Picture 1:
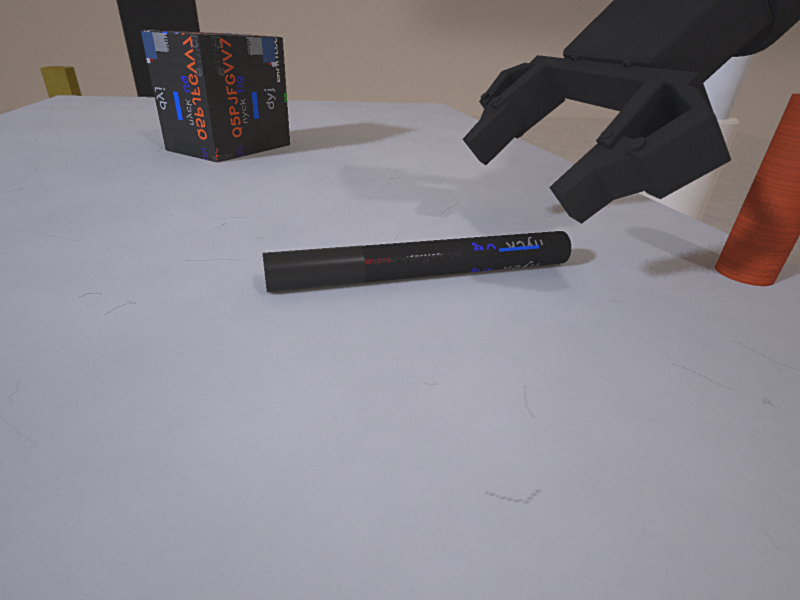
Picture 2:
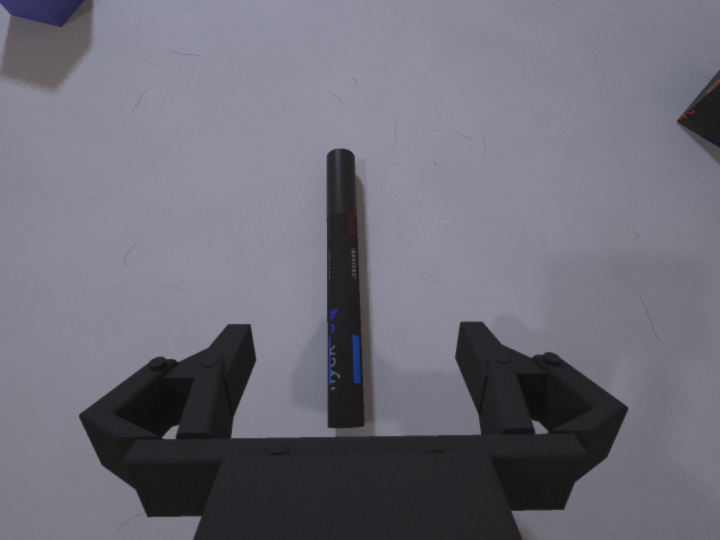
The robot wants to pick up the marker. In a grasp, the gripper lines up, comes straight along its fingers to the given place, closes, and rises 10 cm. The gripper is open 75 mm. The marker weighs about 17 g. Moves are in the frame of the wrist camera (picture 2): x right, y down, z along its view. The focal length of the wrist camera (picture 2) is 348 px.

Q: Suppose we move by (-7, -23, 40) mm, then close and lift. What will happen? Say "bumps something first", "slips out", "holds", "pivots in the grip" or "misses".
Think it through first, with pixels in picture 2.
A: Open fingertips: (264, 278) and (419, 276)
Their height above the table: 13 mm
Way in: clear.
The fingers overlap it by 12 mm from their tips.
Width at the pads: 15 mm
Once gripped, the pads press on it head-on.
Weight: about 17 g
Center of mass: (343, 273)
The pads can hold that.
Answer: holds

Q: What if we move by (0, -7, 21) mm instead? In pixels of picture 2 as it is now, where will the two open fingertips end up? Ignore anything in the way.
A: (268, 315) and (443, 313)
